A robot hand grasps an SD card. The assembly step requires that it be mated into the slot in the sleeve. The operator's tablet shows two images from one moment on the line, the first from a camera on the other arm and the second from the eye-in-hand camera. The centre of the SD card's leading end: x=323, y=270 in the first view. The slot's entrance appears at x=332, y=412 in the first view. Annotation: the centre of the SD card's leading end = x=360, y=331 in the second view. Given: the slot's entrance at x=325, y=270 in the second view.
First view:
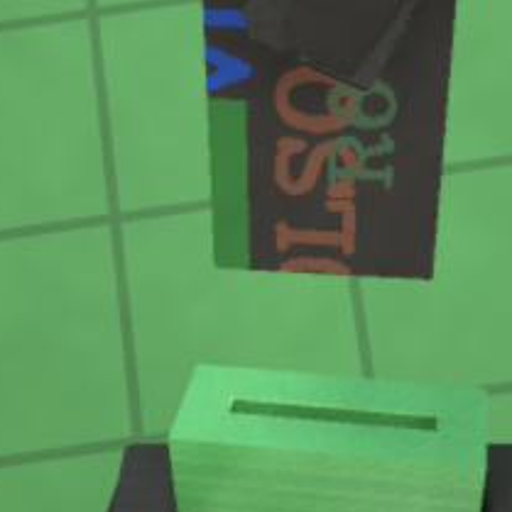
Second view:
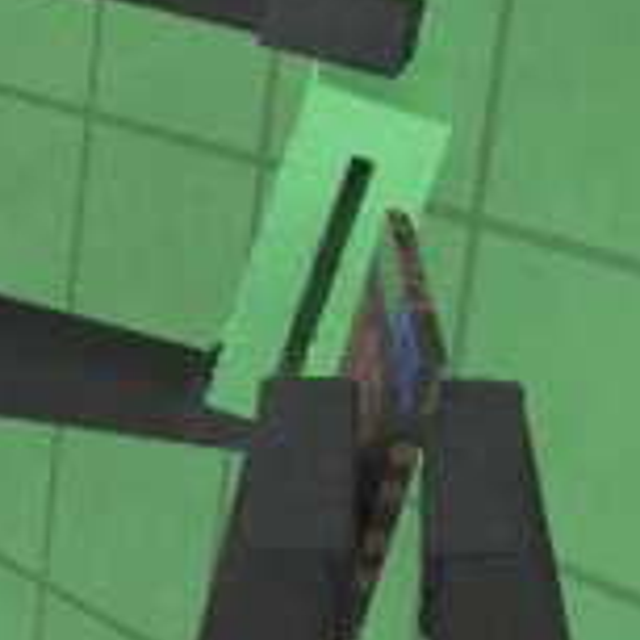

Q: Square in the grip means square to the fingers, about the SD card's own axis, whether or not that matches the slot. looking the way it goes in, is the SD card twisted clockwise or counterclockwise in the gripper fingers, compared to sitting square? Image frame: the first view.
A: clockwise
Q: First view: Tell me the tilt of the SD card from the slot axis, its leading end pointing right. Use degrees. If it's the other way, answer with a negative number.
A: -0.7
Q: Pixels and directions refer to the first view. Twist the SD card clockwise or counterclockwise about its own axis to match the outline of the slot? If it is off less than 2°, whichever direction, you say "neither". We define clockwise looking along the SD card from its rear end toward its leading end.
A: Clockwise
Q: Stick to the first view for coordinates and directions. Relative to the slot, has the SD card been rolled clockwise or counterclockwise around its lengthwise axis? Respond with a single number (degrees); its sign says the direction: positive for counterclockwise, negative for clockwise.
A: +2.9
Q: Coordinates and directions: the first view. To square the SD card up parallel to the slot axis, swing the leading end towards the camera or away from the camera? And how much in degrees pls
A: Away, 5.8°
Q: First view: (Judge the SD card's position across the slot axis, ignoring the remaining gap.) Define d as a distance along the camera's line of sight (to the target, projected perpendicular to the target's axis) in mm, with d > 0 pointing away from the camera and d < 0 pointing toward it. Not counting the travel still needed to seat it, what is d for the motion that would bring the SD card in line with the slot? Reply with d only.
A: -4
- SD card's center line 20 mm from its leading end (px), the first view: x=327, y=91
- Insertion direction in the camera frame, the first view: [-0.02, 0.79, 0.61]
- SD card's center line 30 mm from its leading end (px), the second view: x=385, y=493
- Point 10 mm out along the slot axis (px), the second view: x=319, y=306
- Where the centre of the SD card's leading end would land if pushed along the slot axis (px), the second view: x=367, y=267
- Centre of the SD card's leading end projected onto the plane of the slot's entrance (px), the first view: x=322, y=391
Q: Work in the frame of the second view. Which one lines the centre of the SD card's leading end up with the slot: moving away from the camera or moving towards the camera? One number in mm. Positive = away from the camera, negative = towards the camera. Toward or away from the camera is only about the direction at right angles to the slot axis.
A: +1
